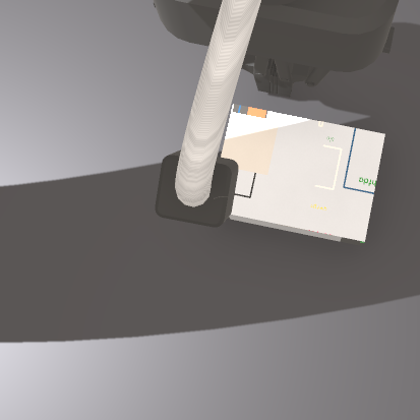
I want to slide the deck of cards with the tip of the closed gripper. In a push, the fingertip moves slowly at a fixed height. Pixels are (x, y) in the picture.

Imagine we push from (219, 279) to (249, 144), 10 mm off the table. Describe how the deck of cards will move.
It slides, and turns clockwise by about 40° (seen from above).
